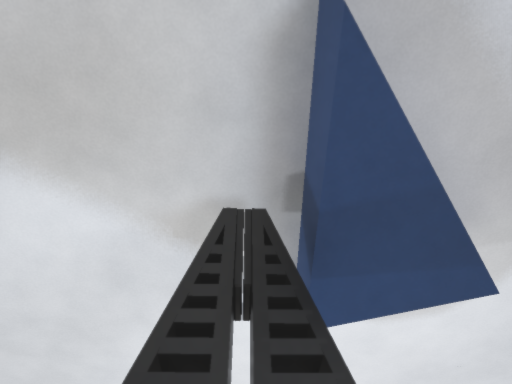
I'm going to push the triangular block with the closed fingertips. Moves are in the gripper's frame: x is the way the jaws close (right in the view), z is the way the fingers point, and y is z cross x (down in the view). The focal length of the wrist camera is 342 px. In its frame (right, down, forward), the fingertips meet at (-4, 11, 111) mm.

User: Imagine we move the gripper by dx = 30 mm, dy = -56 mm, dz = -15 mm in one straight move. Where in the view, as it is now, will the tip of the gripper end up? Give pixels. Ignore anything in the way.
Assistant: (400, 71)

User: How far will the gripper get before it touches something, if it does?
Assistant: About 22 mm

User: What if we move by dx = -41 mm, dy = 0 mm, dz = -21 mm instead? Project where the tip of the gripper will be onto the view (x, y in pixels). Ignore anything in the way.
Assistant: (93, 275)
